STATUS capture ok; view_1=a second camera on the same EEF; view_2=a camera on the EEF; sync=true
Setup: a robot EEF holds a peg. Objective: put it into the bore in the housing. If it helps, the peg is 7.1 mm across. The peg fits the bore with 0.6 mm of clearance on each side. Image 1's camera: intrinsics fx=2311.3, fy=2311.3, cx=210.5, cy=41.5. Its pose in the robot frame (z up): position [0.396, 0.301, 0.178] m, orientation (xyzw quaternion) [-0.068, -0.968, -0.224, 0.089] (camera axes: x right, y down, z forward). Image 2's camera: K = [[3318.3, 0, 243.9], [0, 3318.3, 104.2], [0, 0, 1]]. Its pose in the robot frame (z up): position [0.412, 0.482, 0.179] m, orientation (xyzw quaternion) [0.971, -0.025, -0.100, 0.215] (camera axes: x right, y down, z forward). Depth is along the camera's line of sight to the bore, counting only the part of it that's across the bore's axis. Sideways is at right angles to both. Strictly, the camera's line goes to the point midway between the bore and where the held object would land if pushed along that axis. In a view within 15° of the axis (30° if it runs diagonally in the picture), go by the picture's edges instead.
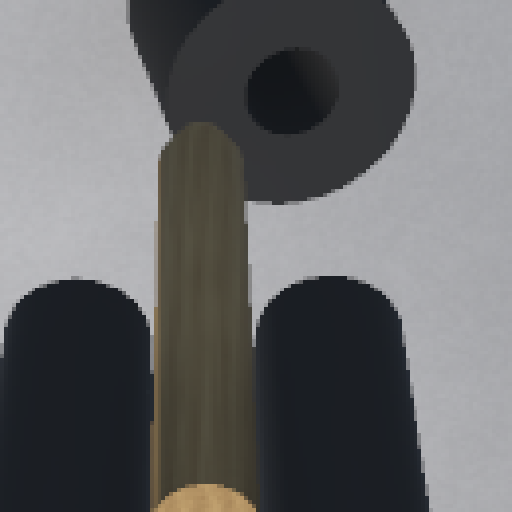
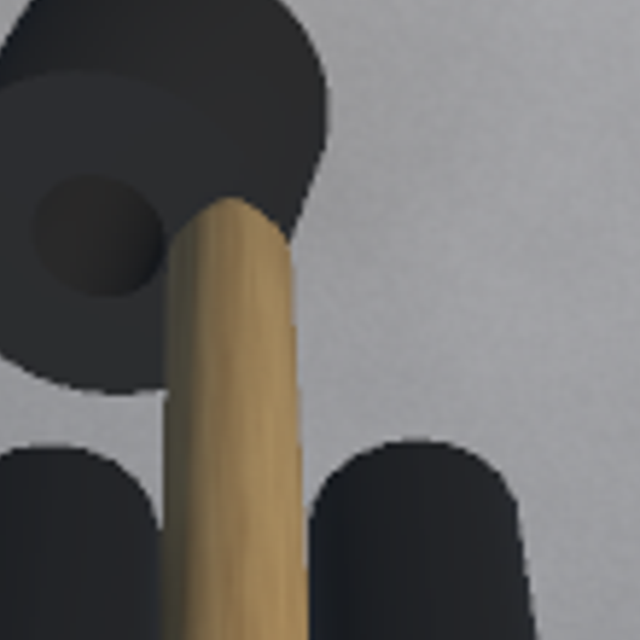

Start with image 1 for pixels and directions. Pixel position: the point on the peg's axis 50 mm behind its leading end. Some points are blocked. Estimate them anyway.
[205, 505]
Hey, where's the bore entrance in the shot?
[292, 91]
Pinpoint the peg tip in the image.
[200, 142]
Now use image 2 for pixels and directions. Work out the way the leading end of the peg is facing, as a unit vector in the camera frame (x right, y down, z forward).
[-0.01, -0.43, 0.90]
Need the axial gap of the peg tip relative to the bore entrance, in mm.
3 mm
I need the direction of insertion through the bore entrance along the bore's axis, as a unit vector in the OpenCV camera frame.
[0.18, -0.42, 0.89]
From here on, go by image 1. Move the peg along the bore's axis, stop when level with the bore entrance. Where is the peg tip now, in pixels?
[194, 128]
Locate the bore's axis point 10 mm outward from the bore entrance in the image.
[321, 146]
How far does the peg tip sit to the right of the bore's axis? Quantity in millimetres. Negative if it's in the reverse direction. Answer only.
-9
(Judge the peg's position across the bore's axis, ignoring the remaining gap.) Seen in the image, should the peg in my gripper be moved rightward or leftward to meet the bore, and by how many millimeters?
Rightward, 9 mm
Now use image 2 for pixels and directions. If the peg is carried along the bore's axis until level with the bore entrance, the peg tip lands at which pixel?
[237, 209]
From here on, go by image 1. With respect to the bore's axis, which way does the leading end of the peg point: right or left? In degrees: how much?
Right, 10 degrees
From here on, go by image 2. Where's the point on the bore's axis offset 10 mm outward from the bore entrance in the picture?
[59, 317]
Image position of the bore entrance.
[98, 236]
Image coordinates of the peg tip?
[229, 229]
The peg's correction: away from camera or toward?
Away from the camera.
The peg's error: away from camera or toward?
Toward the camera.
